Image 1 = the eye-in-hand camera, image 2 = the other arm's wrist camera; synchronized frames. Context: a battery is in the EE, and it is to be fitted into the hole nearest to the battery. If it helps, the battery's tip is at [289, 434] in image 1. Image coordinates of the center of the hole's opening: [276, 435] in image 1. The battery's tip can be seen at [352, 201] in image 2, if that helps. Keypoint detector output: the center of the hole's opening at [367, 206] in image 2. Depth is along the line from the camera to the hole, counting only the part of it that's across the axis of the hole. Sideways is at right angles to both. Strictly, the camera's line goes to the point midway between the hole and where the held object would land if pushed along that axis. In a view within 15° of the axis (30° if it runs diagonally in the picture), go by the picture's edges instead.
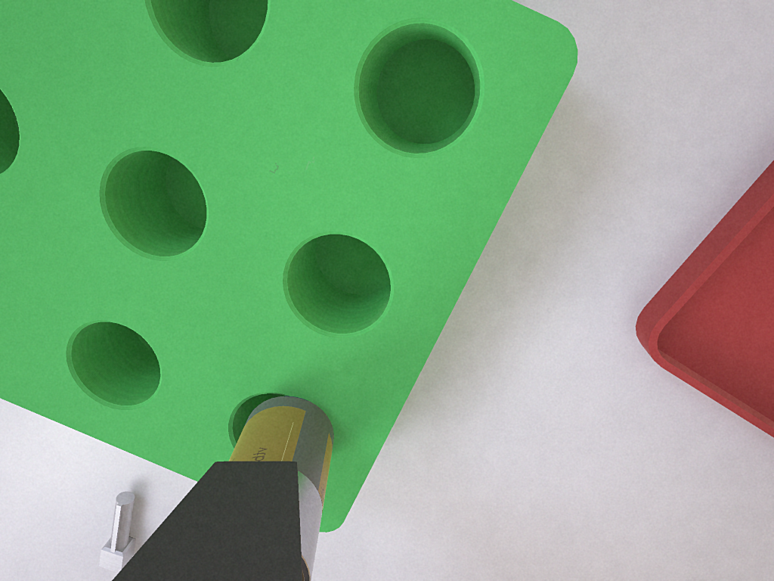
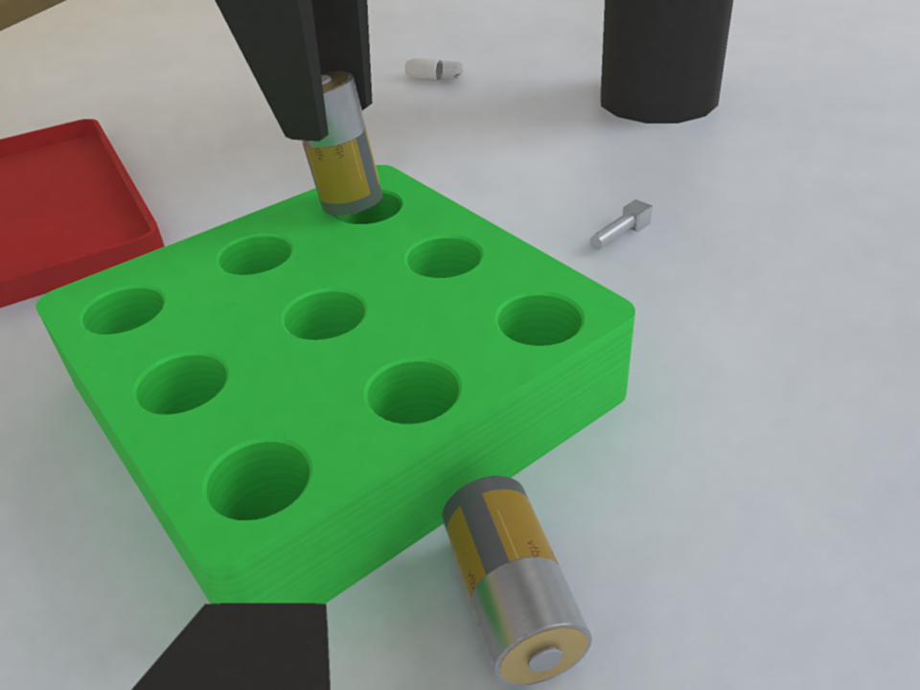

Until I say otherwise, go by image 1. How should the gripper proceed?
Tilt the battery's rear end 6° left and 4° away from the camera, pivoting on its leading end. Move the battery 3 mm left and 5 mm away from the camera. Then slide it straight in.
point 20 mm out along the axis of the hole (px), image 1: [252, 481]
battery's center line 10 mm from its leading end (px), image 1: [283, 455]
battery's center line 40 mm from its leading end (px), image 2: [326, 108]
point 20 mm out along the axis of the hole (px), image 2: [360, 162]
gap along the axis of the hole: 3 mm
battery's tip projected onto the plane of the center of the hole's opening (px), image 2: [353, 206]
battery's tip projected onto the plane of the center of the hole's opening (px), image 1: [292, 429]
